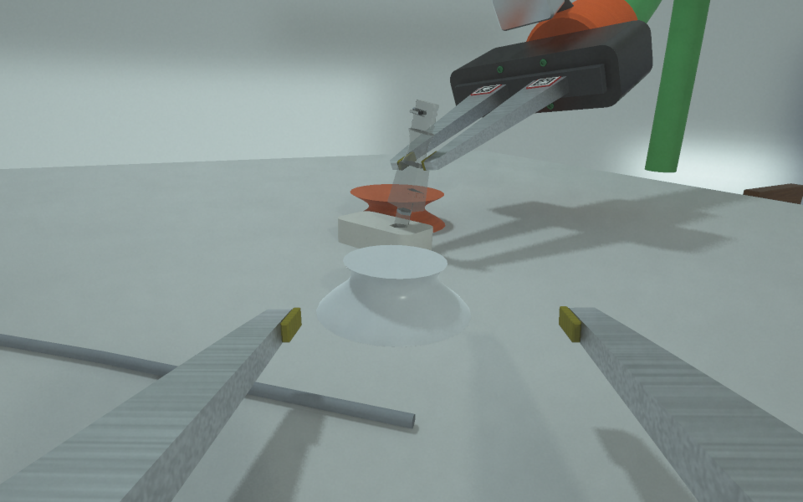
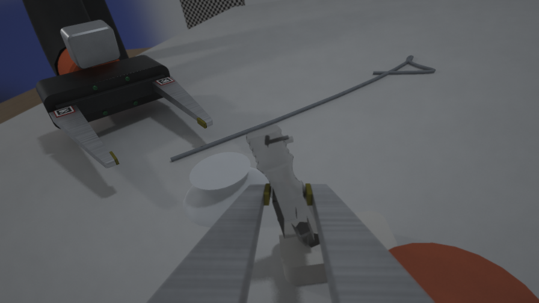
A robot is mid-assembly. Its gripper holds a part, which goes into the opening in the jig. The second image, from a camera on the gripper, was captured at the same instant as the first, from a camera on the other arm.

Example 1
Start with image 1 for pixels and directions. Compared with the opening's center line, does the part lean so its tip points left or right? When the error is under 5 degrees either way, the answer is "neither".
left

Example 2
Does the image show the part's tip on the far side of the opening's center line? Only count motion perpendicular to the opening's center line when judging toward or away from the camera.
no

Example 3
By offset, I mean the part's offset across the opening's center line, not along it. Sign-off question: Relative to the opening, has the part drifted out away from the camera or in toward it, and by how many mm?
In toward the camera, 2.0 mm

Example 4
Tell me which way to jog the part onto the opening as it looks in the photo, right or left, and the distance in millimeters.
Left, 2.2 millimeters

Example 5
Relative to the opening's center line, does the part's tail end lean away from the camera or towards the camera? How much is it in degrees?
towards, 4 degrees

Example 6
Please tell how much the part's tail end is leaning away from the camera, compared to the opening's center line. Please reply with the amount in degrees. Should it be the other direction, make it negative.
-4
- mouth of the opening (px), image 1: (398, 225)
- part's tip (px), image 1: (401, 225)
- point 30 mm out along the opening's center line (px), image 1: (399, 175)
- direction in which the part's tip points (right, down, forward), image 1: [-0.19, 0.91, 0.38]
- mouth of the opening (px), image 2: (313, 239)
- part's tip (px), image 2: (307, 238)
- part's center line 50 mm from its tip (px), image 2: (278, 170)
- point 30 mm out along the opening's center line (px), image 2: (308, 197)
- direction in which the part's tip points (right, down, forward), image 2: [0.32, 0.76, 0.56]
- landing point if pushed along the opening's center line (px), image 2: (307, 240)
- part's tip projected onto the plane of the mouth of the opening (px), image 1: (401, 226)

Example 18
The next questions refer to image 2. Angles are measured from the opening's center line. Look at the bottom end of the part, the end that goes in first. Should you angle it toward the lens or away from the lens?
toward
